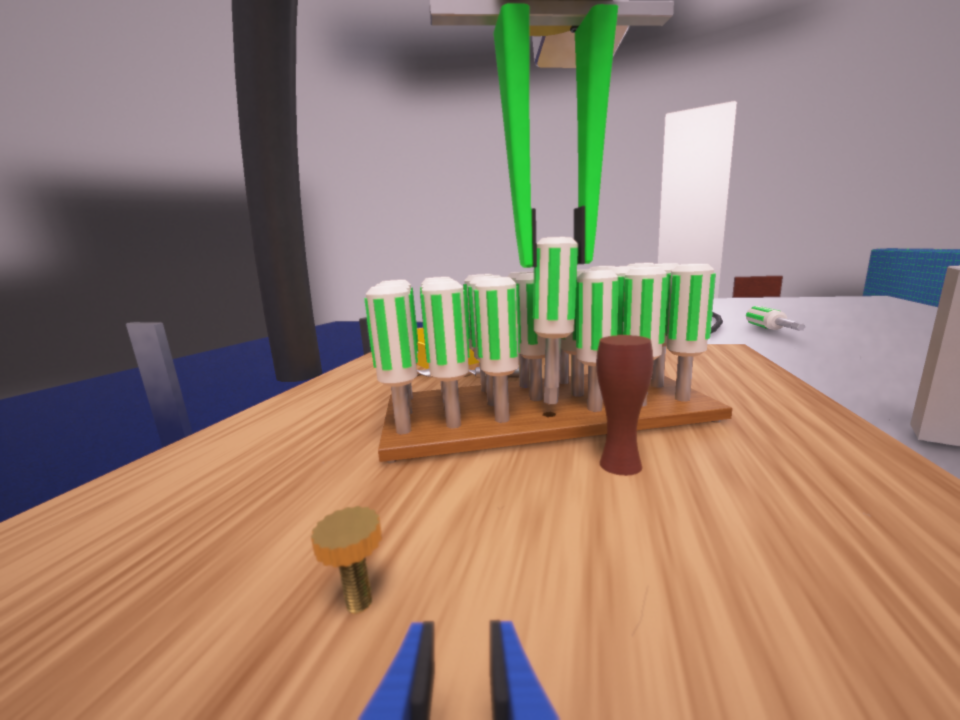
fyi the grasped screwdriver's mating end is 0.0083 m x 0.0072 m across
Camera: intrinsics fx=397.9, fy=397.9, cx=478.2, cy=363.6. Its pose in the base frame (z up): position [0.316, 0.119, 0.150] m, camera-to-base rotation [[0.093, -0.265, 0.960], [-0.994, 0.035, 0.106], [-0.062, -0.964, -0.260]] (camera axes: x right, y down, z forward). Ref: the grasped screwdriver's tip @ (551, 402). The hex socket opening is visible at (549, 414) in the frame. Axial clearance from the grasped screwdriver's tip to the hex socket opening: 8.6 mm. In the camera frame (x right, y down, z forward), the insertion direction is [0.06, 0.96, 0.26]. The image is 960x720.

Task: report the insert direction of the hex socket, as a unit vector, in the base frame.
[0.00, 0.00, -1.00]
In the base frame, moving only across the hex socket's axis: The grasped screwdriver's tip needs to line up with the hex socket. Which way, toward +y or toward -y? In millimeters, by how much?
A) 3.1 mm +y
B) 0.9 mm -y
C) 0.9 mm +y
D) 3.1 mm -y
C
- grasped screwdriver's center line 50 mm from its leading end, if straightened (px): (549, 315)
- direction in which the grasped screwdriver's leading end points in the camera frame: [0.01, 0.97, 0.24]
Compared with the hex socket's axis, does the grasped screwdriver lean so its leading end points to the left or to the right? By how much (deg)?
left, 3°
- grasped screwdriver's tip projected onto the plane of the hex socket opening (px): (551, 416)
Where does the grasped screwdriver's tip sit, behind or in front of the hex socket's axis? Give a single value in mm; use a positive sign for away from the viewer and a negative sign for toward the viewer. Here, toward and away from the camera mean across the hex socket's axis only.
-3.0
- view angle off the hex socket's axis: 67°
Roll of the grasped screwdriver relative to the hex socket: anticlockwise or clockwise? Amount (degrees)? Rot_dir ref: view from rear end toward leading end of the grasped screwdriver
Unclear from this view: probably between 13° clockwise and 19° anticlockwise. A closer look or another angle would help.
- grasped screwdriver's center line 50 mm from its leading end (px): (554, 315)
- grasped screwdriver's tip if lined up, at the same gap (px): (549, 400)
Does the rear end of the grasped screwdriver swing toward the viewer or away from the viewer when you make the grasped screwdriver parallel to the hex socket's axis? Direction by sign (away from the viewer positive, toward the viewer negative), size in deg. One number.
-1
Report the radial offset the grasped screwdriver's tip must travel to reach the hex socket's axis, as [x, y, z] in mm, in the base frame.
[3.1, 0.9, 0.0]
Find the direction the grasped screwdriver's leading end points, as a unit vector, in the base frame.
[-0.02, 0.05, -1.00]
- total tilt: 3°
